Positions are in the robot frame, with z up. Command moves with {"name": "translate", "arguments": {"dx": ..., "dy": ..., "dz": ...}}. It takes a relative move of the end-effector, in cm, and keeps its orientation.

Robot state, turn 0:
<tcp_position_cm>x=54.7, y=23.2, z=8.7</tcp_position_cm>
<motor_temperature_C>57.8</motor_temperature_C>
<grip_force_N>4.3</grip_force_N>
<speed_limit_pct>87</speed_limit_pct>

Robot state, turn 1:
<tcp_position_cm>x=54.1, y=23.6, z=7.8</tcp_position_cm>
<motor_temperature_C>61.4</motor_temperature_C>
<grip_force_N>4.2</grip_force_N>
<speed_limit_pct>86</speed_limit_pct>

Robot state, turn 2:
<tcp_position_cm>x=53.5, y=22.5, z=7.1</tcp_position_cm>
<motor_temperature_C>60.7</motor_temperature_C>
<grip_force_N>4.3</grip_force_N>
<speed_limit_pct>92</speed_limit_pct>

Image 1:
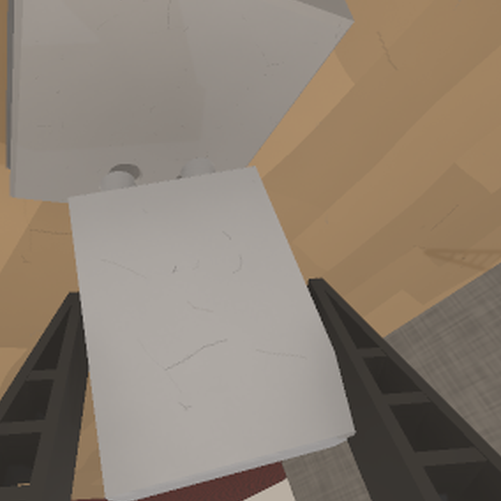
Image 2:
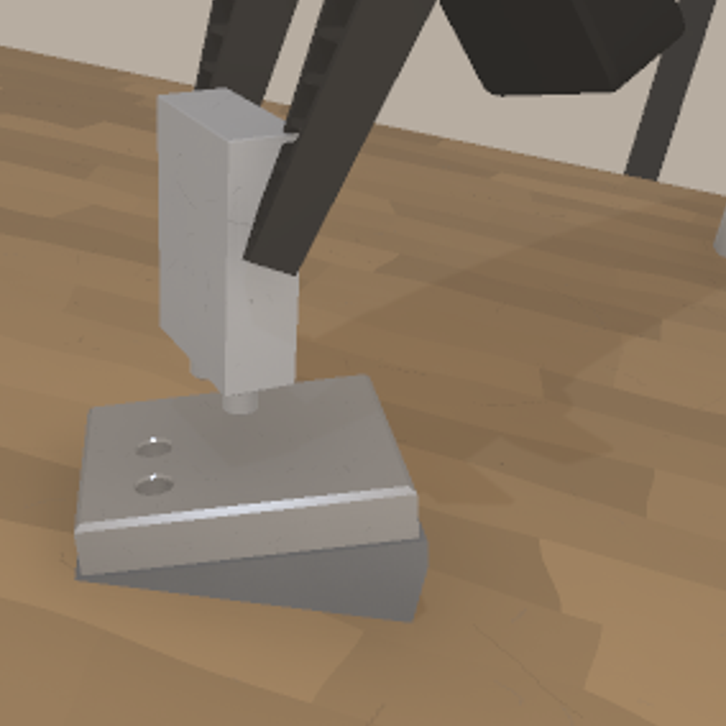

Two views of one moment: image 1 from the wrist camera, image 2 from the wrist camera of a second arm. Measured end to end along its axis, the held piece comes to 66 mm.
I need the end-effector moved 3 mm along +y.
{"name": "translate", "arguments": {"dx": 0.0, "dy": 0.3, "dz": 0.0}}
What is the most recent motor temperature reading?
60.7 C
